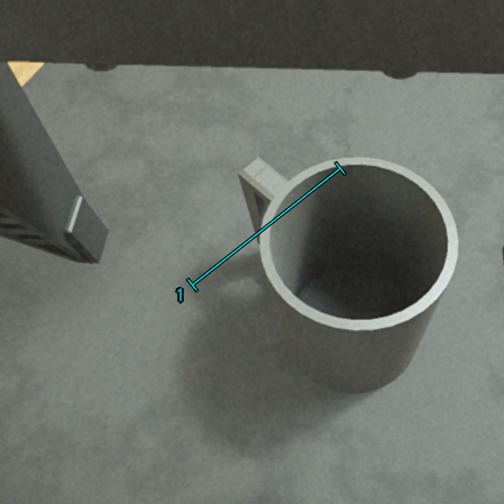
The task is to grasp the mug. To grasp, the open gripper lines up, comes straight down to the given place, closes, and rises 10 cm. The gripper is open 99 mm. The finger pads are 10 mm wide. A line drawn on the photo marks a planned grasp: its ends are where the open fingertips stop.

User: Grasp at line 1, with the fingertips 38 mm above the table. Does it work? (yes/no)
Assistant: yes
